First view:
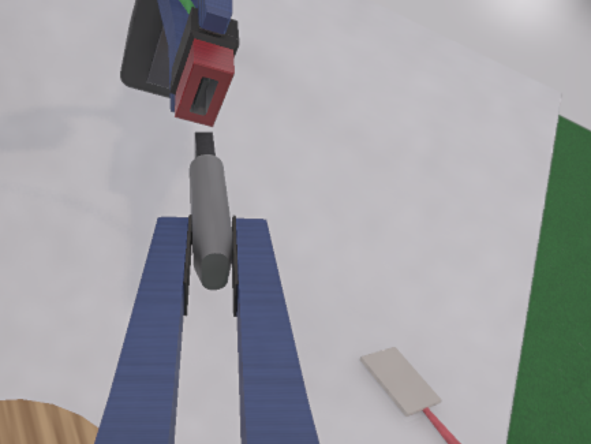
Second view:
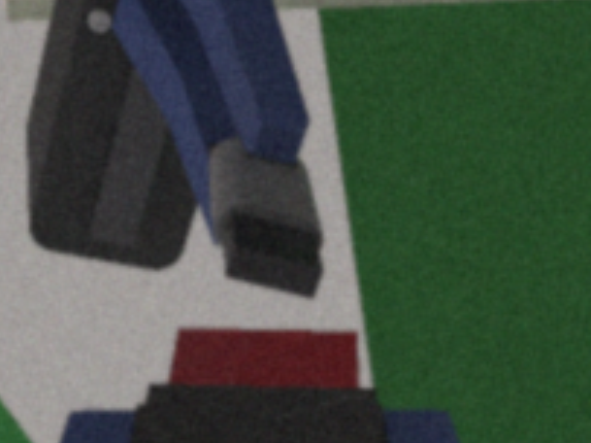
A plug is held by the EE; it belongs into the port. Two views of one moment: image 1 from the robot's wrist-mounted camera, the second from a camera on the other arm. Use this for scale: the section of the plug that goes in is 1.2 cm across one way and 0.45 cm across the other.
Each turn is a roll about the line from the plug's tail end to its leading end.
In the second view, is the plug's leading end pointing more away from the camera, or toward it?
Toward
